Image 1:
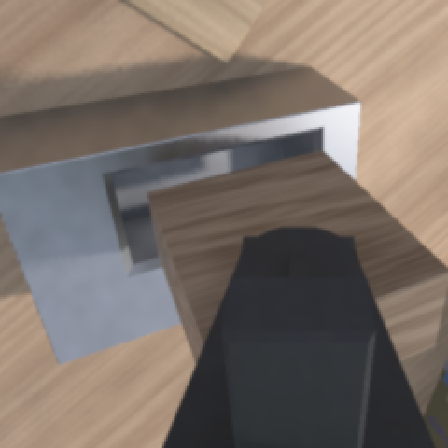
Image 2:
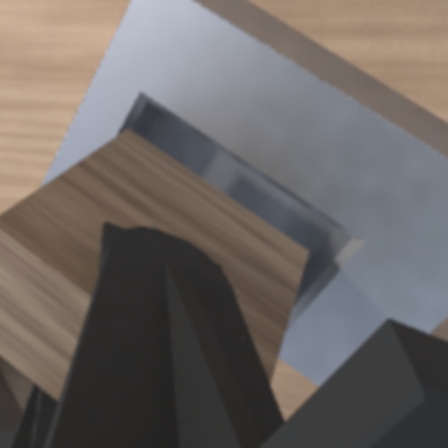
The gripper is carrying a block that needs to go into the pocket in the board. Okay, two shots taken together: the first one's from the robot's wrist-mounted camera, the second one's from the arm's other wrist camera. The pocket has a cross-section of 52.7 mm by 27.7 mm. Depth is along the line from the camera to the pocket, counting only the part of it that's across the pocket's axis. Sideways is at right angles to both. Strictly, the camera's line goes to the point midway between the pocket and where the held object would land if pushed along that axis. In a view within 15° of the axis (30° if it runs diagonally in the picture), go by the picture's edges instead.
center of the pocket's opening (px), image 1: (227, 200)
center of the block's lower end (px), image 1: (243, 203)
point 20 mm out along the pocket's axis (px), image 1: (254, 245)
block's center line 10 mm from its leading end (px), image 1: (257, 224)
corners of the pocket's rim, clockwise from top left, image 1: (113, 179), (317, 134), (315, 217), (133, 269)
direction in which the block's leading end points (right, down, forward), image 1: [-0.43, -0.47, 0.77]
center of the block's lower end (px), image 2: (192, 222)
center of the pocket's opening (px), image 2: (212, 217)
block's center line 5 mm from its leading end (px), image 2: (185, 231)
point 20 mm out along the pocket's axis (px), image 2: (184, 257)
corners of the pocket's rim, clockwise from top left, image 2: (143, 103), (351, 242), (278, 327), (93, 195)
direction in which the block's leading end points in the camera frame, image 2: [0.39, -0.31, 0.87]
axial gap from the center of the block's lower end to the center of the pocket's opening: 5 mm
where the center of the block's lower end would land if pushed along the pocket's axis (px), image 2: (198, 214)
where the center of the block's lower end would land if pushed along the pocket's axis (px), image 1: (237, 194)

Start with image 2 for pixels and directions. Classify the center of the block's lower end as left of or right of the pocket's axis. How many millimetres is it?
left, 3 mm

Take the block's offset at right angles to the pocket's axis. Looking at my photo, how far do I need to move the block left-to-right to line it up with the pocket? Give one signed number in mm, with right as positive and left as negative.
+3 mm

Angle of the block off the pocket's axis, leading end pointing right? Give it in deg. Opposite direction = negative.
0

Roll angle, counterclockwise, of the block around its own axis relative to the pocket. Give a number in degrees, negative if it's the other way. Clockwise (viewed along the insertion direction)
0

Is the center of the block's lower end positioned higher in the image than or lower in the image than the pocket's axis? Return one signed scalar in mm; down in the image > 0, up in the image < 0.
0

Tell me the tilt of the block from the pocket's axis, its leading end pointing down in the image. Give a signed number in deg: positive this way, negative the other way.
0

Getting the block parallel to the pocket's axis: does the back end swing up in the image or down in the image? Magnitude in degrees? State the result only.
0°

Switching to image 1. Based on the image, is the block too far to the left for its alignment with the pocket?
No

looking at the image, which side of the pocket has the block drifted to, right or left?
right
